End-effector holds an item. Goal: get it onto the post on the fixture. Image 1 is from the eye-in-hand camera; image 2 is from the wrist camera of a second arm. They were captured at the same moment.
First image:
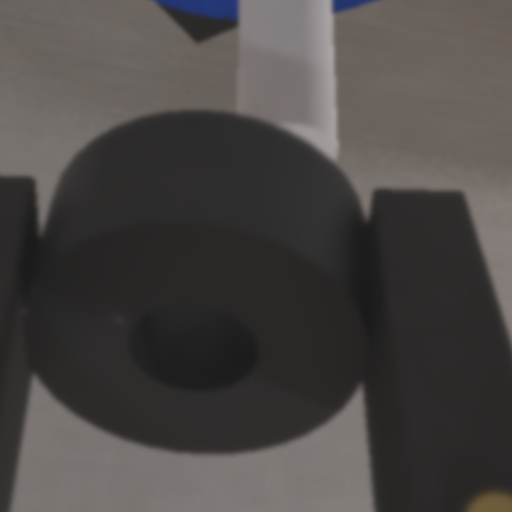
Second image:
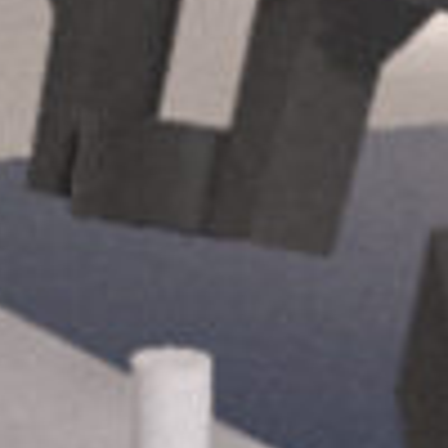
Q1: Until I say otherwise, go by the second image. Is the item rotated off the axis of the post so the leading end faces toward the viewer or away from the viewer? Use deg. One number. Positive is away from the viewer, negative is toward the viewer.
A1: -13

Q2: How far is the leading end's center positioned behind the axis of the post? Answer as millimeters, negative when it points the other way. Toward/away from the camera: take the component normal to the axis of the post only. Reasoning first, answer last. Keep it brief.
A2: The second image: leading end at [174, 232], post at [171, 359]
The first image: leading end at [208, 233], post at [287, 154]
Let g be the gap along the axis, d the offset away from the second image's camera, and s the offset to the right in the second image
s ≈ 0.2 mm
In the second image it looks 17.3 mm out along the axis: 0.96 g + 0.28 d = 17.3
In the first image it looks -7.4 mm across the axis (right is positive): -0.68 d + 0.73 s = -7.4
Solving: g = 14.8 mm, d = 11.1 mm
So: 11.1

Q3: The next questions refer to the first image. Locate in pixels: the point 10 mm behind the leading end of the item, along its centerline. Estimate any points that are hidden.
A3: [198, 312]

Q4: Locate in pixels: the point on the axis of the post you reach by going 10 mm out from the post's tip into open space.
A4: [288, 235]

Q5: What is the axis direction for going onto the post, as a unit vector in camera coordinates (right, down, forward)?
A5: [0.01, -0.83, 0.56]

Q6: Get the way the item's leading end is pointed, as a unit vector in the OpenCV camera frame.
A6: [0.07, -0.66, 0.75]

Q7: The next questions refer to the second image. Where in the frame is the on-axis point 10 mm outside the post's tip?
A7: [172, 285]

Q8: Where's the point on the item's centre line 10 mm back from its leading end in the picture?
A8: [185, 160]

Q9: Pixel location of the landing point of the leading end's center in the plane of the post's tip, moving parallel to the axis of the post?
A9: [172, 336]

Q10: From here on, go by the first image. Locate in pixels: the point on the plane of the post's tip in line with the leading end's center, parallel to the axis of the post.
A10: [212, 107]

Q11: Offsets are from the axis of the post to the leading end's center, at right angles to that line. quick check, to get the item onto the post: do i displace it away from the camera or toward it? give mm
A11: away from the camera, 7.9 mm

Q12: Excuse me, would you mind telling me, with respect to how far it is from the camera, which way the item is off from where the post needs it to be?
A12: Too near the camera
